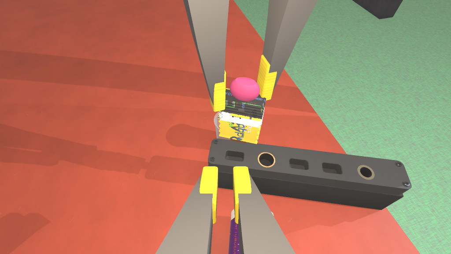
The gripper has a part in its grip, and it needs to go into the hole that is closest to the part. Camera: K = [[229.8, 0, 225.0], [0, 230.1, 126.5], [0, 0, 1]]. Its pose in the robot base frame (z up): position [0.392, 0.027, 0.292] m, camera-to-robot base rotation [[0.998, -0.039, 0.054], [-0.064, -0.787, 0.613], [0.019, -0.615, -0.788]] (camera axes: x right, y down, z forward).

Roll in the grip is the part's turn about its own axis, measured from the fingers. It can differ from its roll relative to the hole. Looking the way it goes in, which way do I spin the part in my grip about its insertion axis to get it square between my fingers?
Counterclockwise
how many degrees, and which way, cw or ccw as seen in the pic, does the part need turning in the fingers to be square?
31° ccw
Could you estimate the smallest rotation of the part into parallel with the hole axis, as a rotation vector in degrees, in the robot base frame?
[-1, 0, 0]
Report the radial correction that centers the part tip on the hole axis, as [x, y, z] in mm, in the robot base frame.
[-3.7, -3.9, 0.0]
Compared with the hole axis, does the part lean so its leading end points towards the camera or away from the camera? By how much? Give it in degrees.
1° away
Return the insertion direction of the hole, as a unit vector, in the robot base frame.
[0.00, 0.00, -1.00]
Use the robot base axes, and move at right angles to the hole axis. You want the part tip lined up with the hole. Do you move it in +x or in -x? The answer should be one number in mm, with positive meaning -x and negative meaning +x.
+3.7
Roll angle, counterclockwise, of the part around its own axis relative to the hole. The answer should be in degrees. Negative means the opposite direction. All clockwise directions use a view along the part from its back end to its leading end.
-6
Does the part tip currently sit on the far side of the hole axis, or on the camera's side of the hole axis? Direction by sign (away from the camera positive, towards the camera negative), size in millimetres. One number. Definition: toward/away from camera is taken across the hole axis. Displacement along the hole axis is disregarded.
+4.5
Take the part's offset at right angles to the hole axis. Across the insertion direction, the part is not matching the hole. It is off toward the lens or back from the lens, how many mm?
Back from the lens, 4.5 mm.
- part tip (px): (239,138)
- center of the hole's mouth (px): (234,155)
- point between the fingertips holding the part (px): (240,100)
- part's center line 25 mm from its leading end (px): (240,124)
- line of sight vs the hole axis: 31°
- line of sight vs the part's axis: 34°
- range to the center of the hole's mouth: 26.7 cm
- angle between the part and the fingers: 1°
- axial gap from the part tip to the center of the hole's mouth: 28.3 mm
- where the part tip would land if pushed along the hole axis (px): (237,152)
